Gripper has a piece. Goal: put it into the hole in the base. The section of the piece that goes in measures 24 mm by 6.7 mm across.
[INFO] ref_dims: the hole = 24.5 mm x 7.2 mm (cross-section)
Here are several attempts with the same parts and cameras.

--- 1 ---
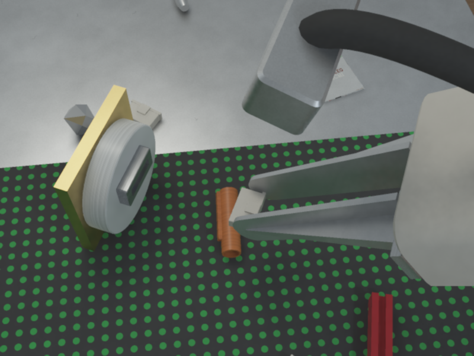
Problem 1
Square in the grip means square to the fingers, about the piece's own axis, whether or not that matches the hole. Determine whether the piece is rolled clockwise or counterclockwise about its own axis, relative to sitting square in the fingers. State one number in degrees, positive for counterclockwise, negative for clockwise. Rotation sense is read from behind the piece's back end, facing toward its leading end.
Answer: 0.0
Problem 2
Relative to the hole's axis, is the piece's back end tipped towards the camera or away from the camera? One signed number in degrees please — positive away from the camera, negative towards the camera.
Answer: 0.0
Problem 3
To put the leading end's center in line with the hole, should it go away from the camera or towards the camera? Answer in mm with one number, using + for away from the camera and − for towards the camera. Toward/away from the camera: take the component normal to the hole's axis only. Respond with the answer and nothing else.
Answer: 0.0
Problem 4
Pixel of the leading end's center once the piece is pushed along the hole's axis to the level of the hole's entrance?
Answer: (140, 177)
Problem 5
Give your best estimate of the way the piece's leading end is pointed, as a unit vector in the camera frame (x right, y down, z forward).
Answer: [-0.94, -0.28, 0.17]

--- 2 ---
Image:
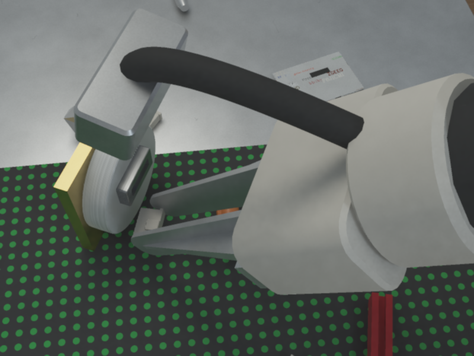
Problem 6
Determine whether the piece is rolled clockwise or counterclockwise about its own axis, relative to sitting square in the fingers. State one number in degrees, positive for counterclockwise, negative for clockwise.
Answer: +0.4
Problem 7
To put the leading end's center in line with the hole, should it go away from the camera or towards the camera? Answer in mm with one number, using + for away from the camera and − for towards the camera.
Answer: -17.0
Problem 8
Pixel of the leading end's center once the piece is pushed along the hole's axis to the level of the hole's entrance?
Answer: (133, 225)
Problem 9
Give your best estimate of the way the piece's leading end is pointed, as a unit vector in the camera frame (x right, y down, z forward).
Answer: [-0.98, -0.10, 0.15]

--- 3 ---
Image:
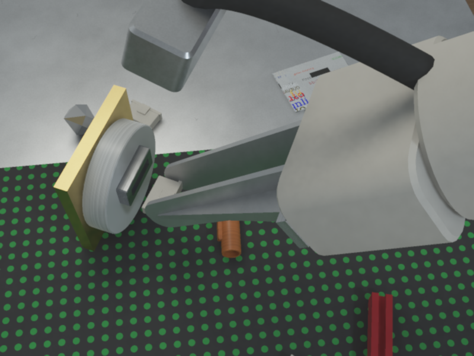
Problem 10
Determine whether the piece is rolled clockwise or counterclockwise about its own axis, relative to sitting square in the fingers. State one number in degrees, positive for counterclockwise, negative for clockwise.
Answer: +5.1
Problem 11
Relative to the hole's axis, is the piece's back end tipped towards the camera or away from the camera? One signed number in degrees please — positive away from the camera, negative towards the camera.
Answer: -1.0
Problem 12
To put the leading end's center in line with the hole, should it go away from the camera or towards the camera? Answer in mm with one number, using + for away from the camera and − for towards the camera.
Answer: +4.3
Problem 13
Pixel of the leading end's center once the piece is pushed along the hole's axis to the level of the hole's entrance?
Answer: (134, 188)
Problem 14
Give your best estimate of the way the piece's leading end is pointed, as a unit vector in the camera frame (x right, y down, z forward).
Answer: [-0.93, -0.31, 0.19]

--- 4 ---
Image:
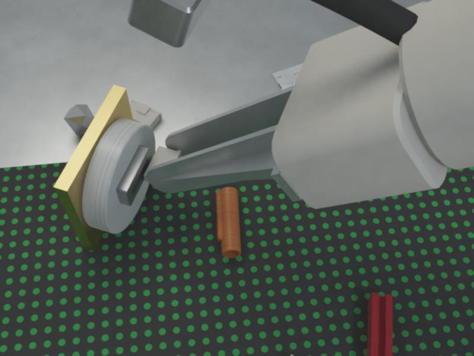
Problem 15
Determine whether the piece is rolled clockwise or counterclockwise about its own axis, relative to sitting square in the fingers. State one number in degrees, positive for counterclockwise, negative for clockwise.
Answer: +3.2
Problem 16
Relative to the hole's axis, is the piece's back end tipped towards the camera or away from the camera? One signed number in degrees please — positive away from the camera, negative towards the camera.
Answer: +0.1
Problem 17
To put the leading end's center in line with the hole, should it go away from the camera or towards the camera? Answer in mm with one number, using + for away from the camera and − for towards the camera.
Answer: -9.8
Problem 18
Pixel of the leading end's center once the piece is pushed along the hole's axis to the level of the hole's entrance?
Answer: (150, 162)
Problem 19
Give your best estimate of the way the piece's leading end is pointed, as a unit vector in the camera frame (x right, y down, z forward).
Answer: [-0.95, -0.28, 0.17]

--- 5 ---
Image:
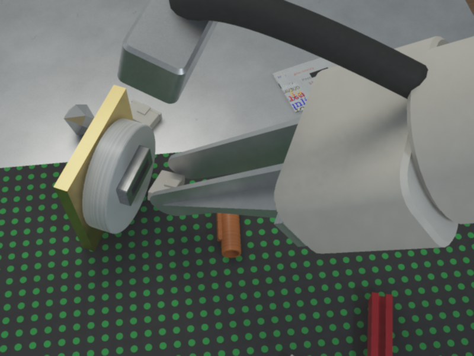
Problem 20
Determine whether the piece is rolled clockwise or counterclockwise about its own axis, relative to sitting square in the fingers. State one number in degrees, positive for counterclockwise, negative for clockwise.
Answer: -23.0
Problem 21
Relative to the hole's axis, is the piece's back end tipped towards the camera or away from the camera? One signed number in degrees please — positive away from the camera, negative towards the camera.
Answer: +1.6
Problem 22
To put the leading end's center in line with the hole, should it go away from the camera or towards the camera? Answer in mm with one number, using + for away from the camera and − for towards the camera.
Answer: -1.8
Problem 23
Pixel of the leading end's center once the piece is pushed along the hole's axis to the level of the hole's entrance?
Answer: (140, 180)
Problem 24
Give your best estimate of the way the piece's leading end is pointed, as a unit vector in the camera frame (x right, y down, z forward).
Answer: [-0.96, -0.23, 0.14]

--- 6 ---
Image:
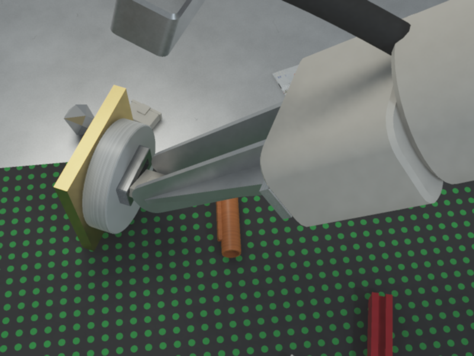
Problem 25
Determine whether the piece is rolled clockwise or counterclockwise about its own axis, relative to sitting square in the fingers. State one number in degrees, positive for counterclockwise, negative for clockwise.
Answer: -18.8
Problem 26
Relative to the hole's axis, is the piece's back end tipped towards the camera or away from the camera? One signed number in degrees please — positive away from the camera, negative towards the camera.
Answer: 0.0
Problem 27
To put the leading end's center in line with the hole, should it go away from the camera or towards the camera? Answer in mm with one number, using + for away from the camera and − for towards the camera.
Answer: +2.0
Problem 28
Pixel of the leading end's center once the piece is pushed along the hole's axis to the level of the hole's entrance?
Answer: (137, 182)
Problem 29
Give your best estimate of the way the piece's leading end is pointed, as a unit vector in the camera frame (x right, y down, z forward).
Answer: [-0.94, -0.28, 0.17]

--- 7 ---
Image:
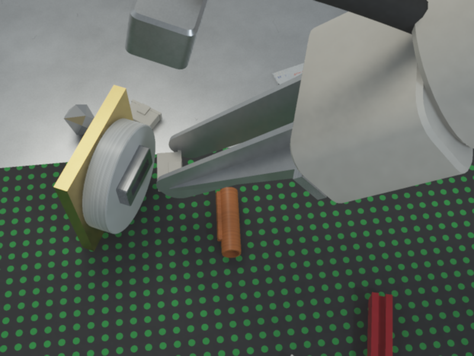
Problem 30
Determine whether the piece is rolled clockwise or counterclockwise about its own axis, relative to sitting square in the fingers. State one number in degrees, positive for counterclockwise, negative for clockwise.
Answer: +0.1
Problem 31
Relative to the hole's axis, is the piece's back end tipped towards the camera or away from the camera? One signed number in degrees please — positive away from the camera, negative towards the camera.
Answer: +12.4
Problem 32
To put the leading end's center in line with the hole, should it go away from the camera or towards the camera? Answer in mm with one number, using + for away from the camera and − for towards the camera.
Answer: -0.5
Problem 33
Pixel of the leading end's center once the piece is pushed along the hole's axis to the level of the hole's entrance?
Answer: (143, 167)
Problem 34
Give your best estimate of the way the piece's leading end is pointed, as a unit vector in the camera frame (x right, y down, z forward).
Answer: [-1.00, 0.06, -0.06]

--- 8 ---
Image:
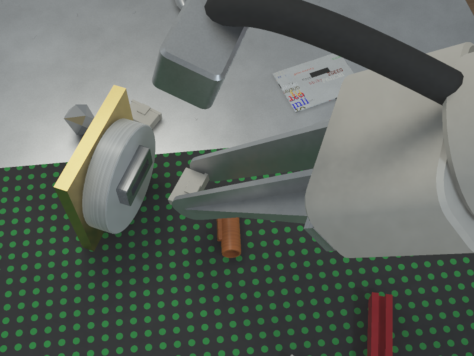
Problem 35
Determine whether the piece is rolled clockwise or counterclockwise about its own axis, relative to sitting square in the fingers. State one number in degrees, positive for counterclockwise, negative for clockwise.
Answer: +5.2
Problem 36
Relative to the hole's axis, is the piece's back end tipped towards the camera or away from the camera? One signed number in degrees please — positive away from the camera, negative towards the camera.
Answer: -5.7
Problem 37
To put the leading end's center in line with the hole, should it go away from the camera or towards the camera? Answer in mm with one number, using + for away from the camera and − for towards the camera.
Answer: -5.7
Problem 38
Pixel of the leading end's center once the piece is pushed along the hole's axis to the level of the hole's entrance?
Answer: (144, 175)
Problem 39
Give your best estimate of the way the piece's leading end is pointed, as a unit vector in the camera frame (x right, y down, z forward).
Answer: [-0.90, -0.34, 0.27]
